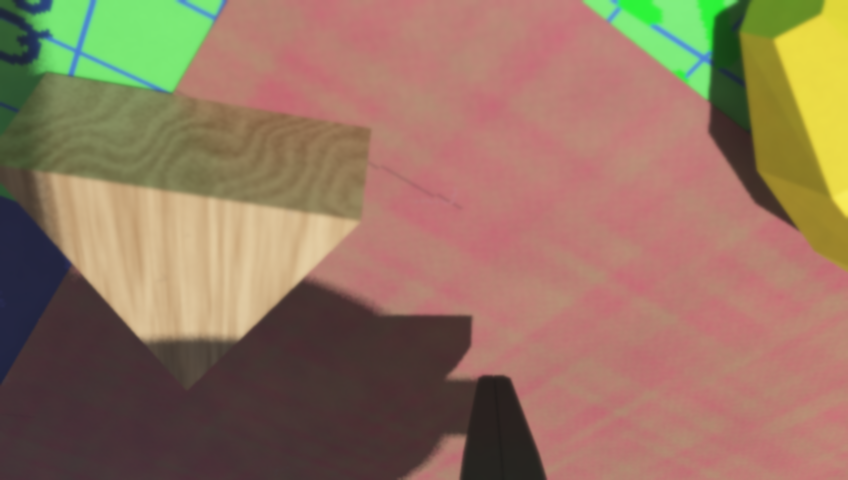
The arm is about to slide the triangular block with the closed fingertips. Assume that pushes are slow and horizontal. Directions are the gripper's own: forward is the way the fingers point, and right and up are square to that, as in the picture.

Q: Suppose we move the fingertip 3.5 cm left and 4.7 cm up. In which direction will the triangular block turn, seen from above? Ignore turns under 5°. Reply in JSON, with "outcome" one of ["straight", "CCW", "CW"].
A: {"outcome": "CCW"}

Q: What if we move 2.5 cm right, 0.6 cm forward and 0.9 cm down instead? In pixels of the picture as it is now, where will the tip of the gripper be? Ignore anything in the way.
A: (619, 384)

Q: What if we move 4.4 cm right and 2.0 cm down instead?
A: (710, 444)
